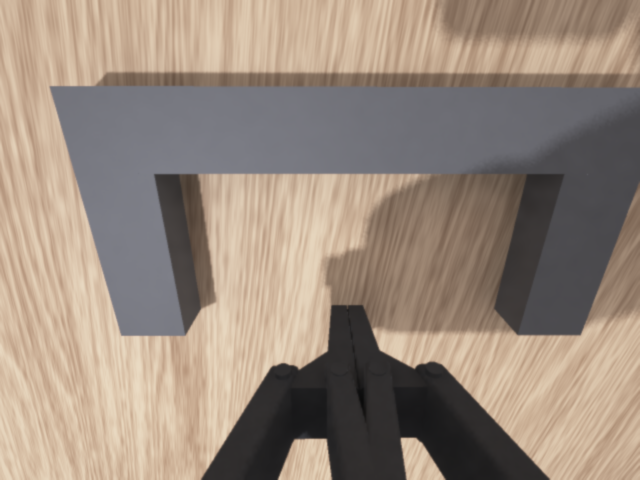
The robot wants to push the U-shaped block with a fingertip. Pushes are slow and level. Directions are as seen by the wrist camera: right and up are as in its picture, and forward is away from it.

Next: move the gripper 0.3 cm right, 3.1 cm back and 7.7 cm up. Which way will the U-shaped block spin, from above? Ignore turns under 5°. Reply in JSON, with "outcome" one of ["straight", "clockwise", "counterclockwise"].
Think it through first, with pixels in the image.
The push goes from (346, 326) to (366, 84).
In the image, it goes mostly up.
The center of mass is at (355, 185).
The push's line passes through the center of mass.
Pushing up, through the center of mass, slides it with almost no turn.
Answer: {"outcome": "straight"}

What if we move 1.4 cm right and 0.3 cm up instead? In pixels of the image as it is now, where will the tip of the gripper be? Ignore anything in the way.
(383, 319)
